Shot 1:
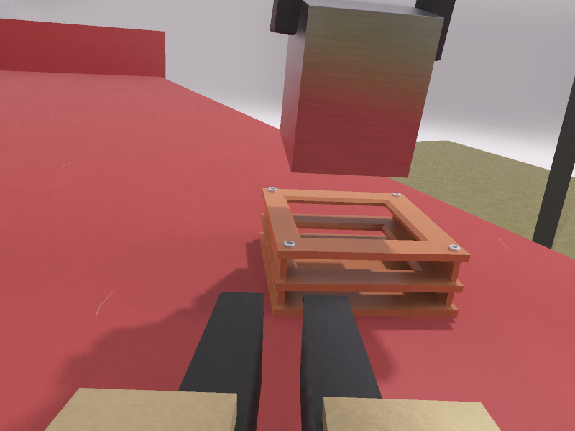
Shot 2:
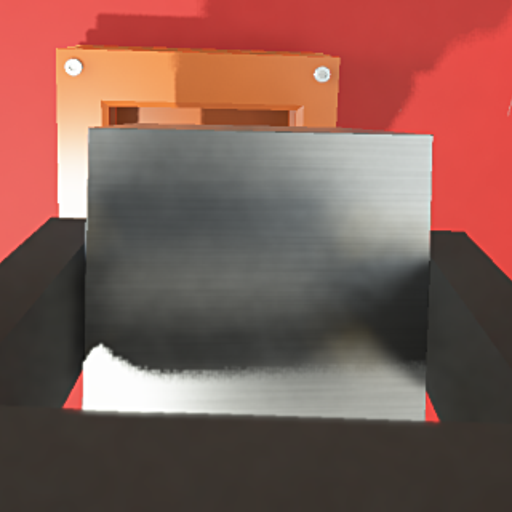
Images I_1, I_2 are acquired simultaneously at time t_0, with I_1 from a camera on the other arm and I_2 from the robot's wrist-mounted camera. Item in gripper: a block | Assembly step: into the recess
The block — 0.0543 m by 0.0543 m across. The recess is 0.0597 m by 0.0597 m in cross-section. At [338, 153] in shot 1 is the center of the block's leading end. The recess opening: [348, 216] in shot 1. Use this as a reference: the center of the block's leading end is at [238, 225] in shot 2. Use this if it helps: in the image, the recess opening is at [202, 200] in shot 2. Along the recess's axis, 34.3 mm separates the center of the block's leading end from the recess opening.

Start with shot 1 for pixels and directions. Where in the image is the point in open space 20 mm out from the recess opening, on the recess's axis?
[353, 179]
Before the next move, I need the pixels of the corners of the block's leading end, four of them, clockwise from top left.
[279, 132], [376, 137], [407, 177], [291, 172]
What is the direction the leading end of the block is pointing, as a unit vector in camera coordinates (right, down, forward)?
[-0.09, 0.88, 0.47]
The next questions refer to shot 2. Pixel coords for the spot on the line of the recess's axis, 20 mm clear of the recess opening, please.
[201, 219]
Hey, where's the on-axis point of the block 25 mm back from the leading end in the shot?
[244, 245]
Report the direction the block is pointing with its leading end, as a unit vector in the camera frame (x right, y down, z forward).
[-0.09, -0.02, 1.00]
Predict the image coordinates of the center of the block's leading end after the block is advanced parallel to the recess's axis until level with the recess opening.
[233, 191]
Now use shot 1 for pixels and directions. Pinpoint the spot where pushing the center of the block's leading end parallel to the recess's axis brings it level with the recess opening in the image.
[331, 217]
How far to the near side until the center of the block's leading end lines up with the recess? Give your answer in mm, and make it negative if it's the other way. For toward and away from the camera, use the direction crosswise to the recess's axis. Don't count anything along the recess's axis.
-5.6
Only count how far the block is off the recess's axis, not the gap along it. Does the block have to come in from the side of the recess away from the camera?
No
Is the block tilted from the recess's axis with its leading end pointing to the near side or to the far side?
far side
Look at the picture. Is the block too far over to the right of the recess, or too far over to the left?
left
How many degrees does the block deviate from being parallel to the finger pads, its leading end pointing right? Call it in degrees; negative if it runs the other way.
5
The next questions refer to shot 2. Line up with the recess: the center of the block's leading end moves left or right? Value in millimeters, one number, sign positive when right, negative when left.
-10.4
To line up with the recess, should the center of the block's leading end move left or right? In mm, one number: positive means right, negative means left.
-10.4
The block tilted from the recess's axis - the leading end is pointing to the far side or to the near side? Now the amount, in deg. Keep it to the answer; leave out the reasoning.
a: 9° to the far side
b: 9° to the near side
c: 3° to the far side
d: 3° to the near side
a
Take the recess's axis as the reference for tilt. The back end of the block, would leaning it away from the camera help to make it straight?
Yes
